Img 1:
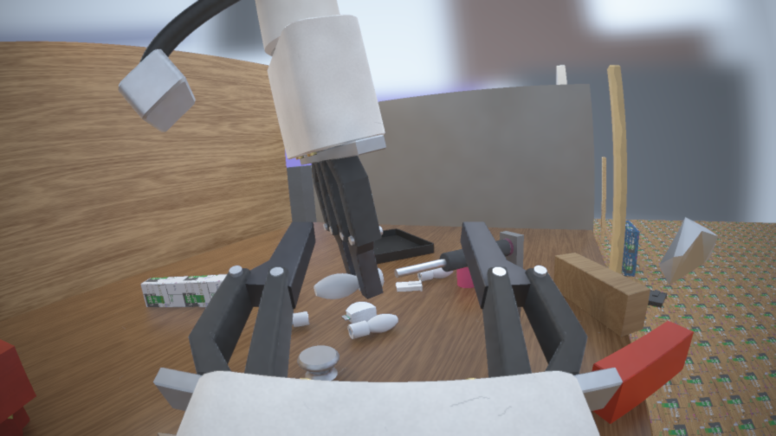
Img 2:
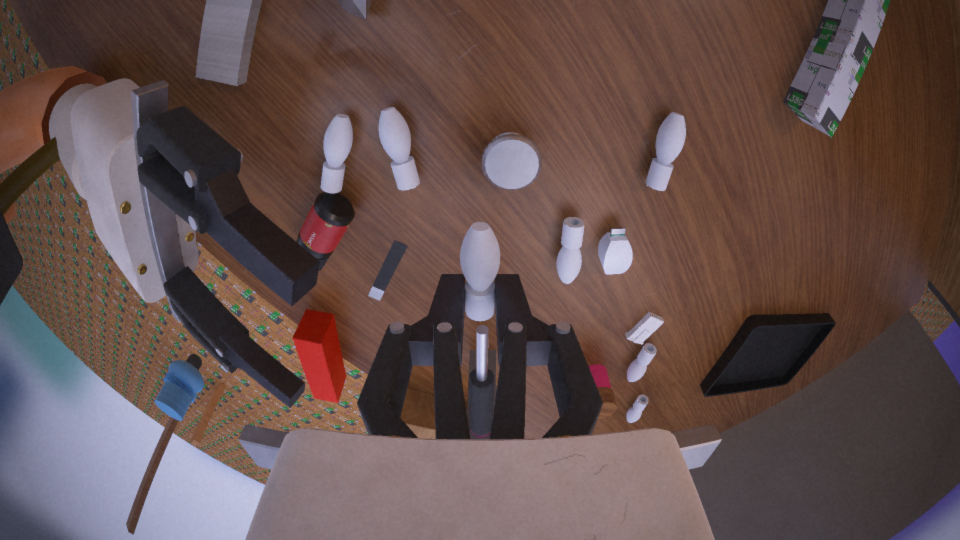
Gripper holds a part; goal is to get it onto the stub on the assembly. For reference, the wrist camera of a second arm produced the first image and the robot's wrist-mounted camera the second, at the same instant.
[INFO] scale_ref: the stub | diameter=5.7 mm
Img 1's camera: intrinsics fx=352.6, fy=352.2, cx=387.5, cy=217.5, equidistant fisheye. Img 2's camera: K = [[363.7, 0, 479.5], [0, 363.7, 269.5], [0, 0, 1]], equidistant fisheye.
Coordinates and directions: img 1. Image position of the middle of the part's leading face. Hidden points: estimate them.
[380, 277]
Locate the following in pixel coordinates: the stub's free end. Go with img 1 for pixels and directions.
[396, 273]
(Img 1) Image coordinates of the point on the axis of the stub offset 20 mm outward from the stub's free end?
[367, 280]
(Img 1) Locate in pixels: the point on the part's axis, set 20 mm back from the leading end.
[349, 283]
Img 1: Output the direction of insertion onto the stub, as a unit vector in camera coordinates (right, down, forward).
[0.91, -0.14, 0.40]
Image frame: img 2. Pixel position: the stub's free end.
[482, 329]
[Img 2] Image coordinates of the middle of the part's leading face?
[479, 311]
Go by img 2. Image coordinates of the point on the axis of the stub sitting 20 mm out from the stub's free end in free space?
[482, 296]
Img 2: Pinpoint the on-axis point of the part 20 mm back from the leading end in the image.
[480, 274]
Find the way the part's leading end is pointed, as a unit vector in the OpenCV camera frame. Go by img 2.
[0.00, 0.78, 0.62]
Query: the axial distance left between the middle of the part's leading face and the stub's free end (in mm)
12
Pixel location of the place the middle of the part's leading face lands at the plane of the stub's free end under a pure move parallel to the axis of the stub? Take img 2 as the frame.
[479, 330]
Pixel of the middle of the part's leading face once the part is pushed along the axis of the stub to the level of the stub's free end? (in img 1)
[396, 273]
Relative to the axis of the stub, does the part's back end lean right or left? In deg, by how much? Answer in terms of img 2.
0°
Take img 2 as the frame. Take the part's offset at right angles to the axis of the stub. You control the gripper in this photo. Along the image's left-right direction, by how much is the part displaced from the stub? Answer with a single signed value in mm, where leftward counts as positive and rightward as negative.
+1 mm
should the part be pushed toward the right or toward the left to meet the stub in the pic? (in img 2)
toward the right
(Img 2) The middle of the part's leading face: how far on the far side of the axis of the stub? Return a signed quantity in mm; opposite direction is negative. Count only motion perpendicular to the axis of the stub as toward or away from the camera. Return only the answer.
0
